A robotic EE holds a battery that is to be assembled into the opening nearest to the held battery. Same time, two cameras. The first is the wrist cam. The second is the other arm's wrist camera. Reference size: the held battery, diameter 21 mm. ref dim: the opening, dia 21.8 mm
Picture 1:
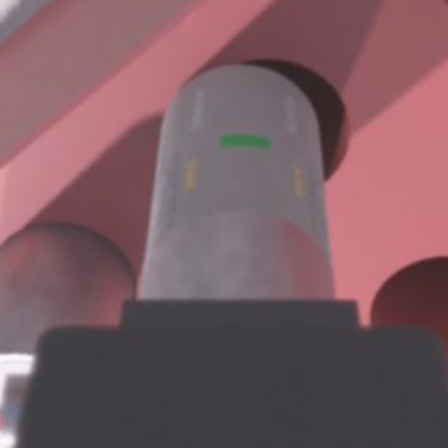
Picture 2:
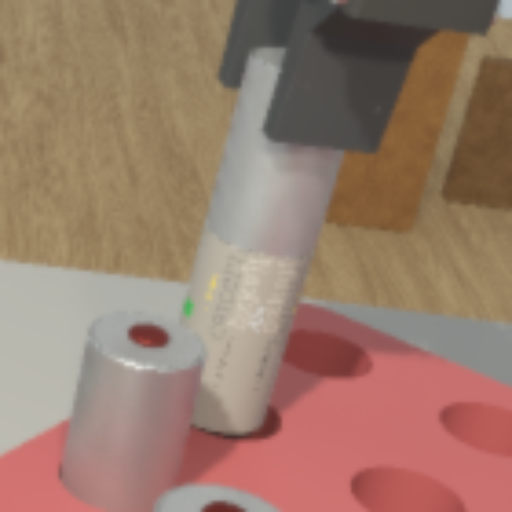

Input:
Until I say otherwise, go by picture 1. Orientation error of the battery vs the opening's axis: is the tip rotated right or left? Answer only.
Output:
Left

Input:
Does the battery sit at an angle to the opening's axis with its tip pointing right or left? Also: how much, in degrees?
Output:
Left, 3°
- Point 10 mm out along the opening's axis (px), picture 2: [239, 368]
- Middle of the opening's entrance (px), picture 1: [269, 132]
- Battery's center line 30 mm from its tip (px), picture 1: [239, 257]
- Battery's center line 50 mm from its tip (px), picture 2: [278, 170]
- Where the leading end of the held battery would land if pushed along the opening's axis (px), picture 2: [210, 412]
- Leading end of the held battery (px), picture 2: [210, 409]
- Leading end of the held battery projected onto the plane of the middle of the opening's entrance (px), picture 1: [240, 133]
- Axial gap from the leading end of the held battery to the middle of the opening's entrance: 1 mm
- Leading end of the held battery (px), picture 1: [240, 136]
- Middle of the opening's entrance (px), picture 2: [228, 412]
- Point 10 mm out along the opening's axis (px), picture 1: [266, 171]

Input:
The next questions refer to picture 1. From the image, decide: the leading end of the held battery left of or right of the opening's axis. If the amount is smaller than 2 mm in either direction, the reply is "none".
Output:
Left

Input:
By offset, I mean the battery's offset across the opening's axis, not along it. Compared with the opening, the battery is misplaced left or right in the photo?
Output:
Left
